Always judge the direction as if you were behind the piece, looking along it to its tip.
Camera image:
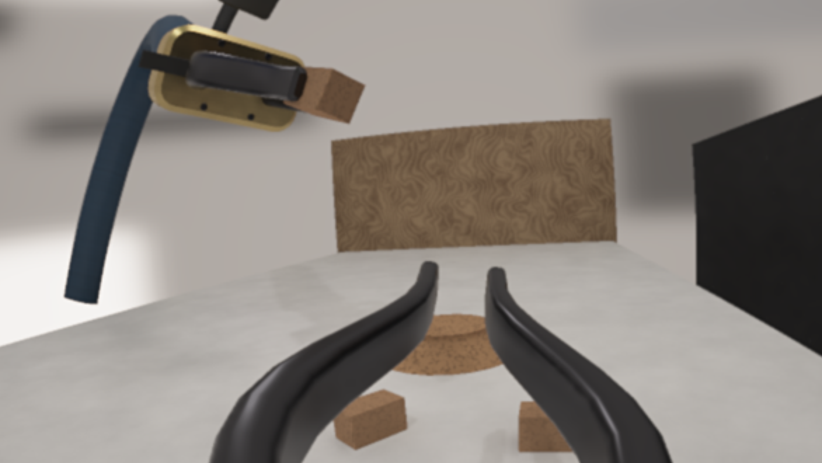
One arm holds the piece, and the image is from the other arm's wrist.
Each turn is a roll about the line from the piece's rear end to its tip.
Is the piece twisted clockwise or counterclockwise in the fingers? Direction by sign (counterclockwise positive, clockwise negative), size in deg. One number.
7.1
